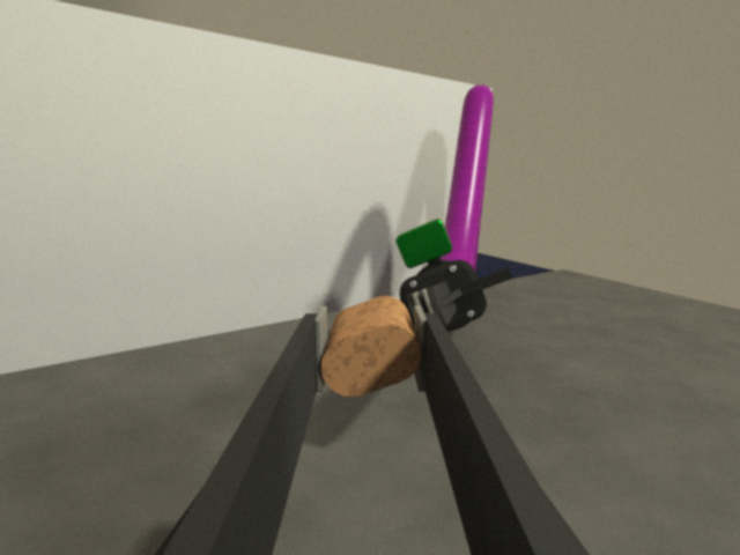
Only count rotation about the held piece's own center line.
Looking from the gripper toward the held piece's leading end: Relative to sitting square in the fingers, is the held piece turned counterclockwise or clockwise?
counterclockwise
